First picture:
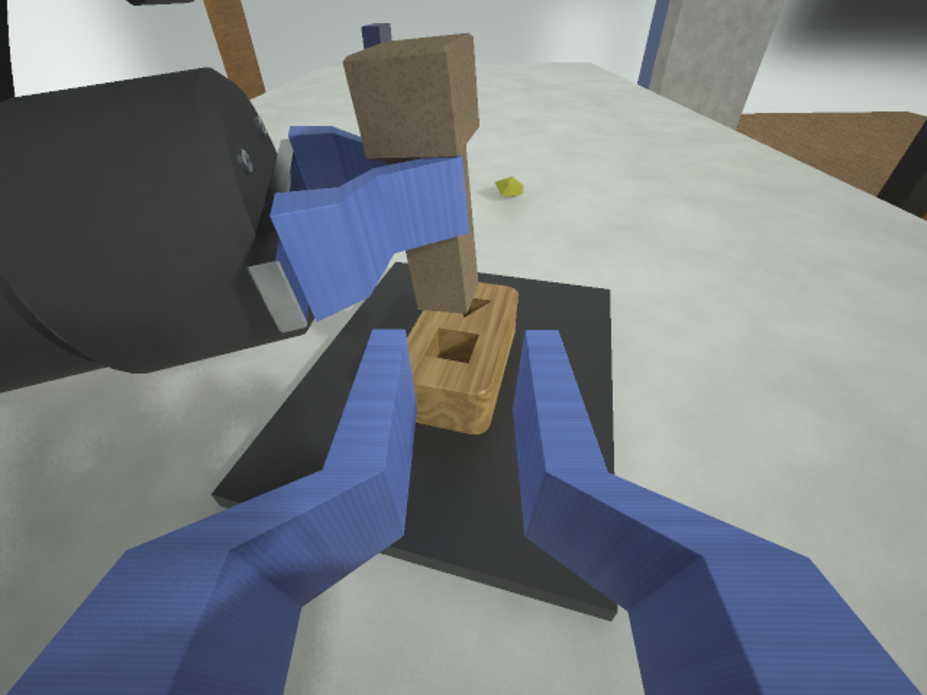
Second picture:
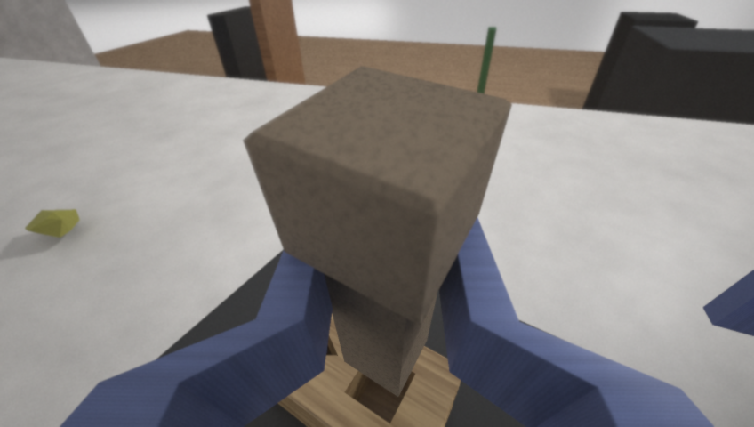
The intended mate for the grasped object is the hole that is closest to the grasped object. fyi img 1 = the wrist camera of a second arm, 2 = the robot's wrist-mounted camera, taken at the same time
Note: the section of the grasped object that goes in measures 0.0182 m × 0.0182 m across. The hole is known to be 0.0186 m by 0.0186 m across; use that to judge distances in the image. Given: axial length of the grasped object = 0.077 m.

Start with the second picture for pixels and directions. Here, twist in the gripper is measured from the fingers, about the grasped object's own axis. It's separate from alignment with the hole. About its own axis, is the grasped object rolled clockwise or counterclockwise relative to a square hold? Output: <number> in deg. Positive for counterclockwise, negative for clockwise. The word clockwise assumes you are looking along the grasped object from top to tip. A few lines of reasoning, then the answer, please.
Across its tip, its midline runs from (361, 335) to (413, 366)
Square in the fingers, that would run from (356, 350) to (416, 350)
So it's rolled about 30° clockwise
Answer: -30
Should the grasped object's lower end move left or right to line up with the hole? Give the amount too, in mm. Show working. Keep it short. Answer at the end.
Tip at (386, 350), hole at (380, 382)
Gap along the axis ≈ 25.7 mm
Pushed straight in, it lands at (386, 386)
Its miss has a component of 6.0 px right
Scale that way ≈ 2.81 px/mm
Offset = 6.0 / 2.81 = 2.1 mm
Answer: 2.1 mm left
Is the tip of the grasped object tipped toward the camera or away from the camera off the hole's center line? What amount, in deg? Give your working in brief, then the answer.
If it were straight, the grasped object would be seen about 27° from end-on
It's seen about 21° from end-on
Its top leans 27 - 21 = 6° toward the camera, so its tip points away from the camera
Answer: 6 degrees away
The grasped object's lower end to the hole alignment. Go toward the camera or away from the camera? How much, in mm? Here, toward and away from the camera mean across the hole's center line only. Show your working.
The second picture: tip at (386, 350), hole at (380, 382)
The first picture: tip at (449, 296), hole at (452, 344)
Let g be the gap along the axis, d the offset away from the second picture's camera, and s the offset to the right in the second picture
s ≈ 2.1 mm
In the second picture it looks 8.4 mm out along the axis: 0.38 g + 0.93 d - 0.02 s = 8.4
In the first picture it looks 17.8 mm out along the axis: 0.76 g + 0.17 d - 0.63 s = 17.8
Solving: g = 25.5 mm, d = -1.3 mm
Answer: 1.3 mm away
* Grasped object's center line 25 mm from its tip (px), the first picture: (440, 235)
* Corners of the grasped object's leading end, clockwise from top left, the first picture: (433, 281), (478, 284), (467, 313), (418, 309)
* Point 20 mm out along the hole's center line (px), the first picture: (451, 305)
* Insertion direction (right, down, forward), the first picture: [0.01, 0.77, 0.63]
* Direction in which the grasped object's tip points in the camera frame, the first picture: [0.11, 0.75, 0.65]
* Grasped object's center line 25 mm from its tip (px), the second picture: (386, 310)
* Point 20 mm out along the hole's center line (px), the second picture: (379, 355)
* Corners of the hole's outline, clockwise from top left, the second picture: (372, 348), (415, 373), (390, 423), (344, 392)
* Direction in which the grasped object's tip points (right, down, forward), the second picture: [0.01, 0.70, 0.71]
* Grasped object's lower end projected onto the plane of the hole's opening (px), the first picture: (451, 348)
